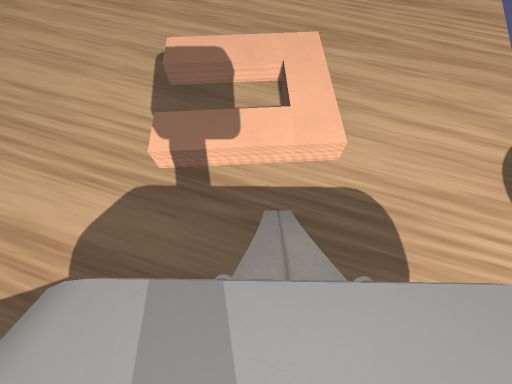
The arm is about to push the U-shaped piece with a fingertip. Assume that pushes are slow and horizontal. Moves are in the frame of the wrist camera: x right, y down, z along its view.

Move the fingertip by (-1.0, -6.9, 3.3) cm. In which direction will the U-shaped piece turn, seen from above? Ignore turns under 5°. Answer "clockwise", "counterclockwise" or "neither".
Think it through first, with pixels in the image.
The push goes from (277, 215) to (256, 95).
In the image, it goes mostly up.
The center of mass is at (255, 93).
The push's line passes through the center of mass.
Pushing up, through the center of mass, slides it with almost no turn.
Answer: neither
